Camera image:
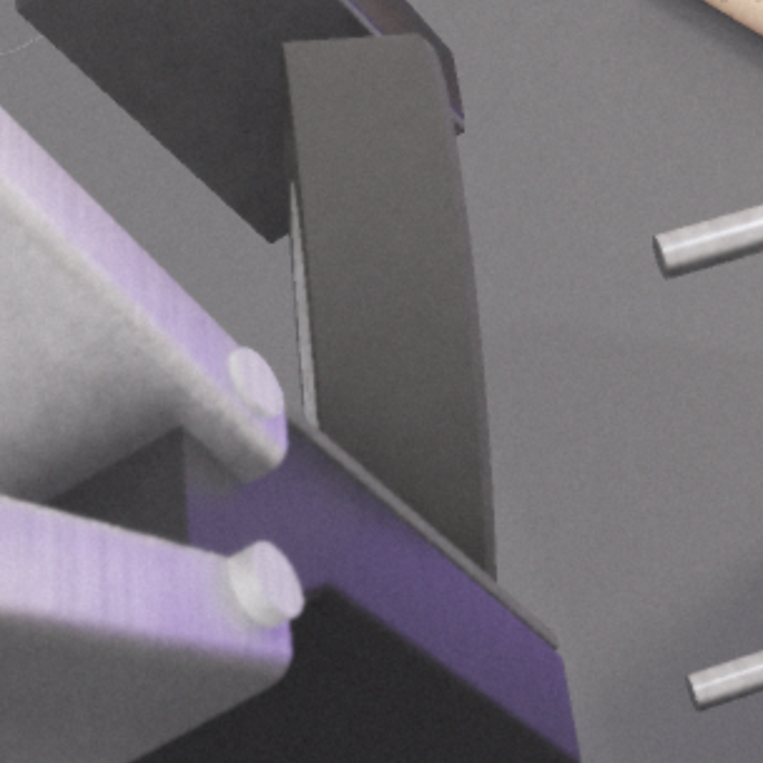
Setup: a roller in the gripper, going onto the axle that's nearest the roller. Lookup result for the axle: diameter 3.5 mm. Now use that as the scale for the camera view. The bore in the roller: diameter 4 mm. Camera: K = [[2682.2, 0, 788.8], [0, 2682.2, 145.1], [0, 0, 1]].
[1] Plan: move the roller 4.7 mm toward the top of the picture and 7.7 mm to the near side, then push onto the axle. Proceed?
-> No. Tilt the roller's tail end 11 deg toward the bottom of the picture and 2 deg to the near side, pivoting on its leading end. Then make that move, and slide it straight on.
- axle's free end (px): (660, 257)
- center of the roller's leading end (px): (454, 380)
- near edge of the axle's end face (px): (664, 256)
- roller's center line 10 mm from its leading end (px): (325, 392)
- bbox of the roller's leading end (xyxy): [417, 33, 498, 733]
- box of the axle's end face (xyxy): [652, 235, 667, 279]
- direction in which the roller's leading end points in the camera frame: [0.98, -0.08, 0.21]
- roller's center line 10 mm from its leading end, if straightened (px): (329, 417)
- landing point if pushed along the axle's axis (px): (658, 320)
